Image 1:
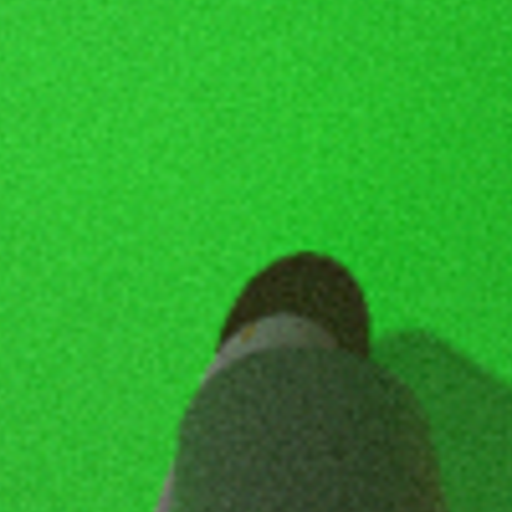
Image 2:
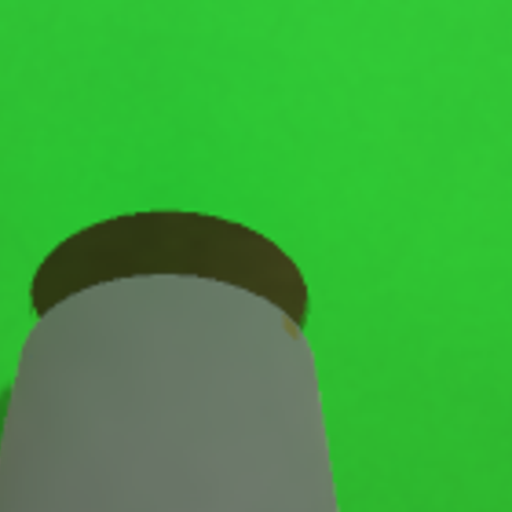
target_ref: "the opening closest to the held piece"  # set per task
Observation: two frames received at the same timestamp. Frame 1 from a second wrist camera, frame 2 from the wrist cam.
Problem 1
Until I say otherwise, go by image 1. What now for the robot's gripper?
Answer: It's lined up and straight, so slide it straight in.
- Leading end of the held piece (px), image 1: (269, 422)
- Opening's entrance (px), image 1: (292, 356)
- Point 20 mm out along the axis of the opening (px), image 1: (255, 497)
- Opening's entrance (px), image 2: (168, 302)
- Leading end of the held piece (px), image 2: (167, 369)
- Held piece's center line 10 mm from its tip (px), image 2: (164, 455)
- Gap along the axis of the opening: 10 mm
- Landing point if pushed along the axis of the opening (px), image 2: (168, 296)
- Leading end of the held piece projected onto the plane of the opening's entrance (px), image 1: (287, 355)
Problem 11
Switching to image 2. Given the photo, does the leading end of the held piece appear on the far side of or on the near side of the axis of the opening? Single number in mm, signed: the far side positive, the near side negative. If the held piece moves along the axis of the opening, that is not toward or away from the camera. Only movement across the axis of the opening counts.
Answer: 0
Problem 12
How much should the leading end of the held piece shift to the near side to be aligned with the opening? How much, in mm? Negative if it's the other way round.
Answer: 0
